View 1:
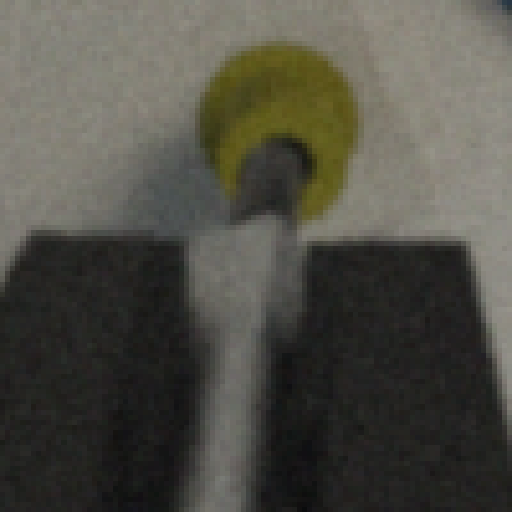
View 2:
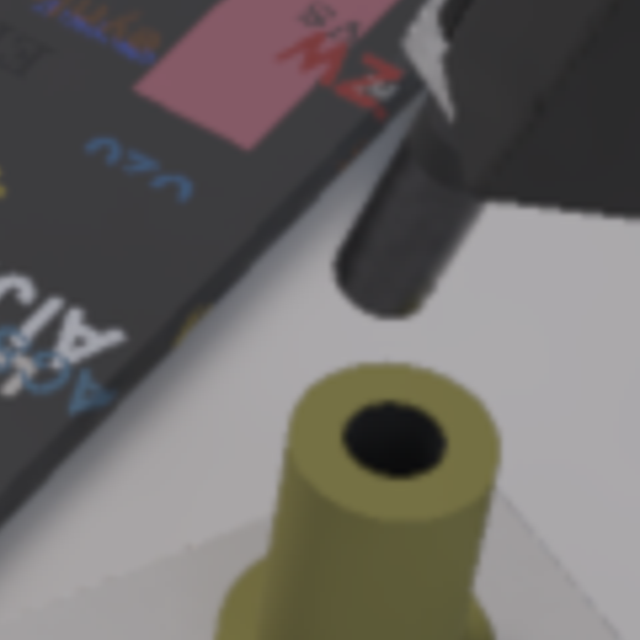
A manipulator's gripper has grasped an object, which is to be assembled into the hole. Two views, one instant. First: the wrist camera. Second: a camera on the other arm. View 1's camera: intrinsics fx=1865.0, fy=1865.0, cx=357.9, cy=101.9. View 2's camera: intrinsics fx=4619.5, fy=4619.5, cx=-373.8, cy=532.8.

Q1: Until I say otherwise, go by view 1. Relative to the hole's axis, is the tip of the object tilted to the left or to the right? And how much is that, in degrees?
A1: right, 5°
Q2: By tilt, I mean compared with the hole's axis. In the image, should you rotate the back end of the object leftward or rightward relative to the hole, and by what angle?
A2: Rightward, 5°
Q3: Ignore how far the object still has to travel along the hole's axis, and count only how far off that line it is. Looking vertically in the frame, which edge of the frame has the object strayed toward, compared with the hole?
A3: The top edge
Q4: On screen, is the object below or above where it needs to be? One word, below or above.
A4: above
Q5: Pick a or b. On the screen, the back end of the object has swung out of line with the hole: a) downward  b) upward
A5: a
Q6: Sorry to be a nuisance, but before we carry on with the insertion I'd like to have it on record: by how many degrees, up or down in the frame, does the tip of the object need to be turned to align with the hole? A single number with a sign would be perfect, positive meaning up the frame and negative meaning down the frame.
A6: -14°
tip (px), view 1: (271, 171)
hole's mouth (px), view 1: (284, 165)
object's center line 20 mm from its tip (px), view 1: (250, 317)
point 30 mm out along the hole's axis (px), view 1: (298, 273)
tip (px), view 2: (379, 281)
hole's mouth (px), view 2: (394, 440)
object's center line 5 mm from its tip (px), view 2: (420, 213)
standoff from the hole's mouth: 12.8 mm
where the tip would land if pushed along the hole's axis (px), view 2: (347, 462)
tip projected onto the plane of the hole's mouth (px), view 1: (267, 134)
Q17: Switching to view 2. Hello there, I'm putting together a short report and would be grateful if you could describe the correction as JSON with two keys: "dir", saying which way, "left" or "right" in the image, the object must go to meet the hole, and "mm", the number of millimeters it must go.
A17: {"dir": "right", "mm": 2.0}
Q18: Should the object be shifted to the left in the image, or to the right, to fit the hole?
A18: It should be shifted to the right.
